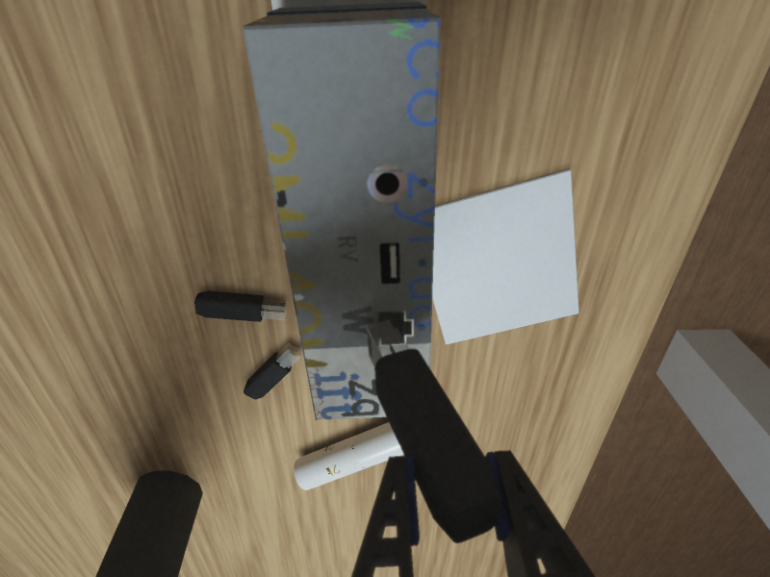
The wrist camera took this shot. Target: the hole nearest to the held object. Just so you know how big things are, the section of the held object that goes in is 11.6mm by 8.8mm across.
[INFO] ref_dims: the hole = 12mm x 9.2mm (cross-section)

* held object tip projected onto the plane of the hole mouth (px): (378, 331)
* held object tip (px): (378, 337)
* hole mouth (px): (392, 328)

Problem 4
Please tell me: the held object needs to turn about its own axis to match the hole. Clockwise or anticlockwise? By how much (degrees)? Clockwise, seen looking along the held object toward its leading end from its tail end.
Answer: 0°
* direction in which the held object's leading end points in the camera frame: [-0.34, -0.53, 0.77]
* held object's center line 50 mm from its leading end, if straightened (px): (383, 504)

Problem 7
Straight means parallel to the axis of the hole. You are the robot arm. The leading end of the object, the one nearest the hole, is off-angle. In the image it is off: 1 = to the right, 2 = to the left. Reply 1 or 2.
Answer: 2

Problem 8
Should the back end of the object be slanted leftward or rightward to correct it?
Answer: It should be slanted leftward.
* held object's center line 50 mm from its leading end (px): (460, 490)
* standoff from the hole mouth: 2.8 mm

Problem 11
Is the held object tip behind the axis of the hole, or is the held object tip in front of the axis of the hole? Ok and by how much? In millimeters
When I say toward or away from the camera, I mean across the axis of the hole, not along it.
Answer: behind, 0.7 mm

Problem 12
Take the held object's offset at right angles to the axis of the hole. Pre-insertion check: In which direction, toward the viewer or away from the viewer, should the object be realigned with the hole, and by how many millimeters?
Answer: Toward the viewer, 0.7 mm
